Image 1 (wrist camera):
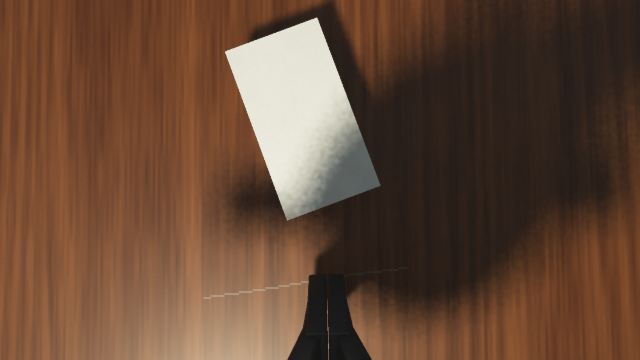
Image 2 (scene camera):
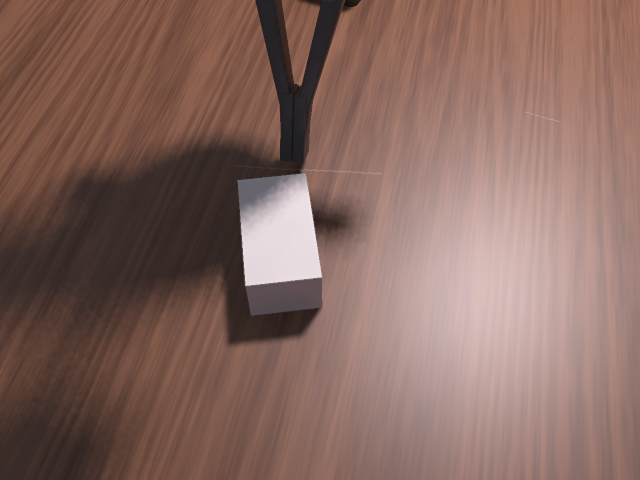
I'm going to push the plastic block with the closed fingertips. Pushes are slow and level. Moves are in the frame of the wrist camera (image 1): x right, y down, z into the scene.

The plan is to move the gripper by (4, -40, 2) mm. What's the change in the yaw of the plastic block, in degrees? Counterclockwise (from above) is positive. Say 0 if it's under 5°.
8
